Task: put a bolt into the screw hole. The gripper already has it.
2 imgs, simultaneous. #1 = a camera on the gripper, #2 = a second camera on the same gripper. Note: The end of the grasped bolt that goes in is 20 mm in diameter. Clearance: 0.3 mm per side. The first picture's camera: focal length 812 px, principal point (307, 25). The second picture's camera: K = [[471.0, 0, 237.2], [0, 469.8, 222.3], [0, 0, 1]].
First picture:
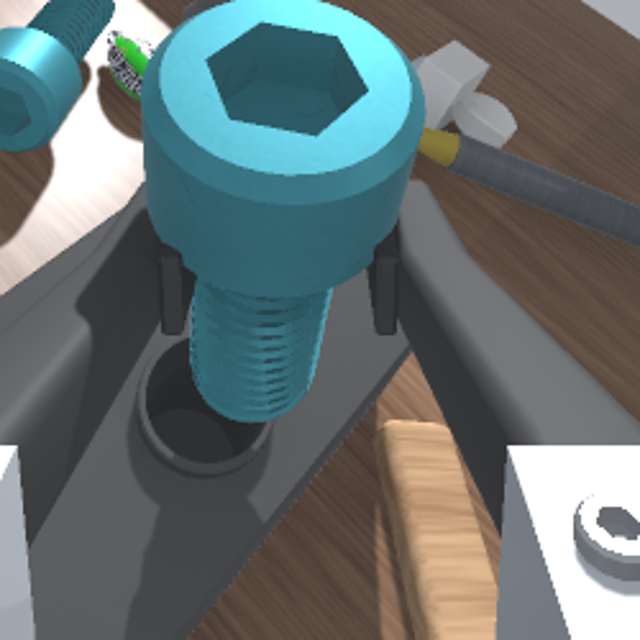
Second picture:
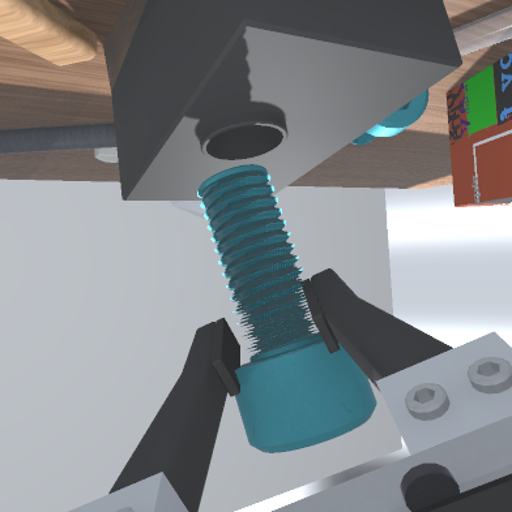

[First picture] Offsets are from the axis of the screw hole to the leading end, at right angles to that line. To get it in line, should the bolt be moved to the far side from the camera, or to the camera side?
To the camera side, 4 mm.
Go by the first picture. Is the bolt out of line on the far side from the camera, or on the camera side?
On the far side from the camera, 4 mm.
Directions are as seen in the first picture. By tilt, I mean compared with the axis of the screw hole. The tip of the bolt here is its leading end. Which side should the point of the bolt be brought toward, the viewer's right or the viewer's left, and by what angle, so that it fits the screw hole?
The viewer's left, 8.5°
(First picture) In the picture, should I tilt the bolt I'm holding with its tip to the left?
Yes
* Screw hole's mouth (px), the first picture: (209, 395)
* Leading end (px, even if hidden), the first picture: (252, 362)
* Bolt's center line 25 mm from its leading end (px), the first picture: (262, 276)
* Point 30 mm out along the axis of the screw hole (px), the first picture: (244, 306)
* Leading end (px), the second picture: (231, 180)
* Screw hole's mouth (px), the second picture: (244, 143)
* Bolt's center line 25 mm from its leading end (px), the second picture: (261, 269)
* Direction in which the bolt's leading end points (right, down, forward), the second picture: [-0.30, -0.92, 0.24]
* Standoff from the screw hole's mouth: 8 mm
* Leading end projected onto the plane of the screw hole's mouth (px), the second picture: (227, 152)
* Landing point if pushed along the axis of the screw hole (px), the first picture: (242, 384)
